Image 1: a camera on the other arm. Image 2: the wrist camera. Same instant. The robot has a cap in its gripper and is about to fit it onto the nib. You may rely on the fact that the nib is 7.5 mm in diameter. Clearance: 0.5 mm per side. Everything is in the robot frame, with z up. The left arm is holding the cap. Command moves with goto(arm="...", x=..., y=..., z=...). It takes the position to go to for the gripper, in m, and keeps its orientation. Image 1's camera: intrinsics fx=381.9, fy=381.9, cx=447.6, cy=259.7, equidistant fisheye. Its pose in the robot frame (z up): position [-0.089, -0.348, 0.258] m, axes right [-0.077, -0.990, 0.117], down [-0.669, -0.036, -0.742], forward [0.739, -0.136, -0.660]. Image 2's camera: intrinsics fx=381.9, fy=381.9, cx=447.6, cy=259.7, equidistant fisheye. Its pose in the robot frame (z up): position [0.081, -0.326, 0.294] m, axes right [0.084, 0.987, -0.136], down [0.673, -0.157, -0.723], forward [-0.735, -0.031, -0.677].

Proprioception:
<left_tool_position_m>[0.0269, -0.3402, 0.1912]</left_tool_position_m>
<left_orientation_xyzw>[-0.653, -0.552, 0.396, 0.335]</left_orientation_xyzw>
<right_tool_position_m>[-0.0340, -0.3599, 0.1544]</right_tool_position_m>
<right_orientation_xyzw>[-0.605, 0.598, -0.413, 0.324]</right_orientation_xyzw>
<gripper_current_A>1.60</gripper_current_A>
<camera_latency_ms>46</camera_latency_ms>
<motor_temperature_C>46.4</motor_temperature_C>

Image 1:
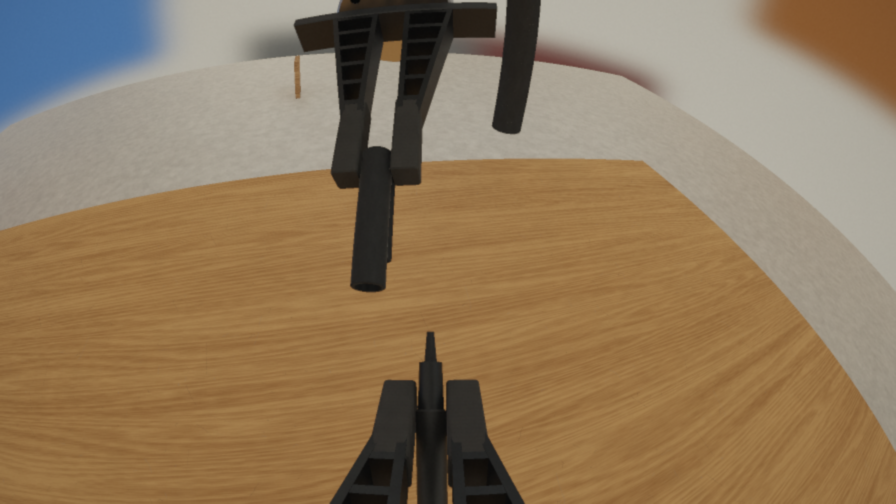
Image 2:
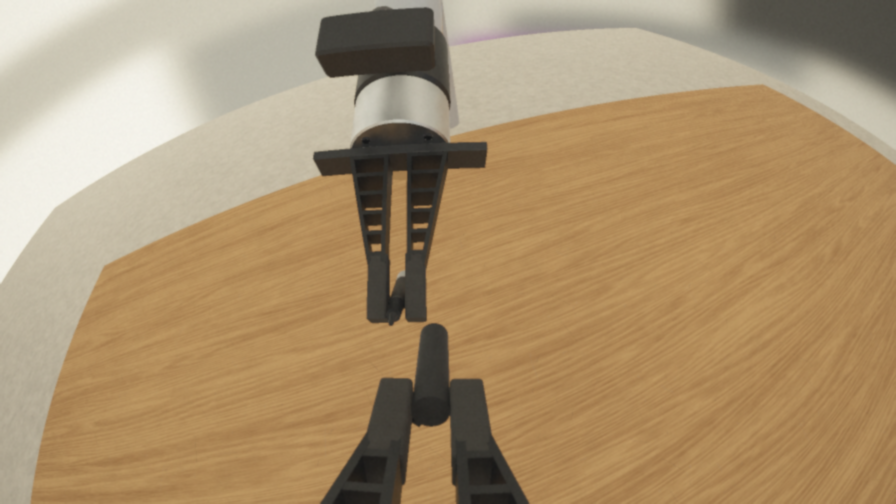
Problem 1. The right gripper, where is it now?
[-0.0340, -0.3599, 0.1544]
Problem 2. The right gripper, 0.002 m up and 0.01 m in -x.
goto(arm="right", x=-0.0440, y=-0.3599, z=0.1564)
